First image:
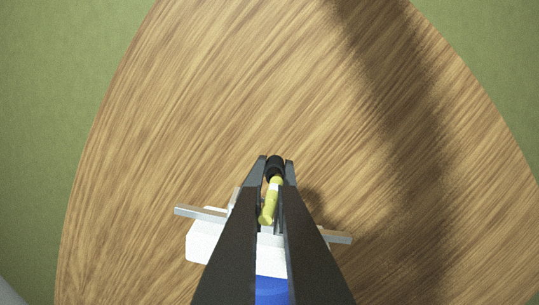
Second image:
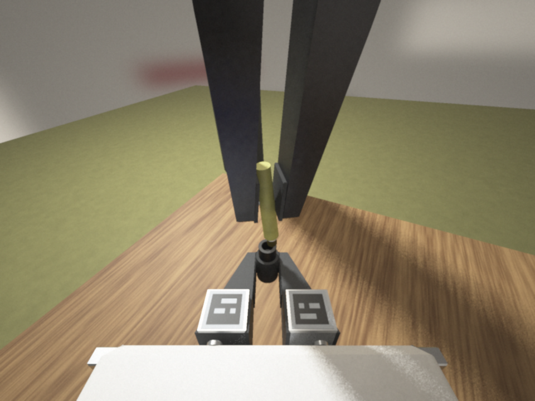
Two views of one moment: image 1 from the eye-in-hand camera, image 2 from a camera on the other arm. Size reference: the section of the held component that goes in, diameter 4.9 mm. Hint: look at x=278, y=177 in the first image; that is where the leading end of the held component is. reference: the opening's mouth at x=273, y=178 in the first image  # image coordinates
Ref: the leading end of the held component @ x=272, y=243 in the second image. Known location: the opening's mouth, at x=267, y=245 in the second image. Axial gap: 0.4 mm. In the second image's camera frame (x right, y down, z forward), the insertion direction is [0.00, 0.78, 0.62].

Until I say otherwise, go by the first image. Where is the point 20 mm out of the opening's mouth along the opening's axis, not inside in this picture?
x=271, y=194
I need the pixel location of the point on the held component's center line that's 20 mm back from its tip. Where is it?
x=273, y=193
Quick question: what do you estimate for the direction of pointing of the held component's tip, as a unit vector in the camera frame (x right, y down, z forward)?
[0.12, -0.34, 0.93]
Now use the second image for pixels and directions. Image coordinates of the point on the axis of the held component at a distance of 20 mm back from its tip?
x=268, y=214
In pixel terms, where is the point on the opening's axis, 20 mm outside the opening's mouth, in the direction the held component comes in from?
x=267, y=216
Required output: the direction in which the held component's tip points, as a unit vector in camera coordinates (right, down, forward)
[0.10, 0.77, 0.64]
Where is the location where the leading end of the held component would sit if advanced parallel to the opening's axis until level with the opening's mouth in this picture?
x=272, y=243
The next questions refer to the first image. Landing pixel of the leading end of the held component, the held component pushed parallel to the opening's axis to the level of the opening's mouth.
x=278, y=177
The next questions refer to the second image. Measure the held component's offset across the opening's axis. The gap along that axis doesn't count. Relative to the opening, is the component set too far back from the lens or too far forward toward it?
Too far back from the lens, 1.5 mm.
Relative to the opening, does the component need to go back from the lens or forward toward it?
Forward toward the lens, 1.5 mm.
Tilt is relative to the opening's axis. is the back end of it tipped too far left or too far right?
left
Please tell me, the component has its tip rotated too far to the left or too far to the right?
Too far to the right.
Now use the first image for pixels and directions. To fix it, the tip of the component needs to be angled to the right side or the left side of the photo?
It needs to be angled to the left side.
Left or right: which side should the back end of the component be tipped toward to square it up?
Right
